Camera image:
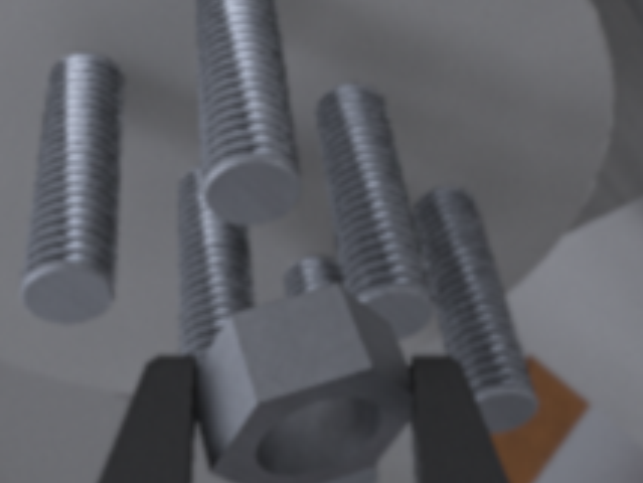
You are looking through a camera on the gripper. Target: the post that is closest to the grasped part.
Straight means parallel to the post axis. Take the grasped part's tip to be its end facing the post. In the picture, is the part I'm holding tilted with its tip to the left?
Yes
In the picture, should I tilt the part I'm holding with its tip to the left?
No
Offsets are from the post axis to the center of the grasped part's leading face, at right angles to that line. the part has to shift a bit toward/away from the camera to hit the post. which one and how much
toward, 3.0 mm
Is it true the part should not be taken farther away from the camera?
Yes
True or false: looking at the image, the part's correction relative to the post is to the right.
False
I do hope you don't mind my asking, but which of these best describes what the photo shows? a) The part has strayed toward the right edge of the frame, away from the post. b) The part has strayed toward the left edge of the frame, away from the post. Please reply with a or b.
a
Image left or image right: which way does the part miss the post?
Image right
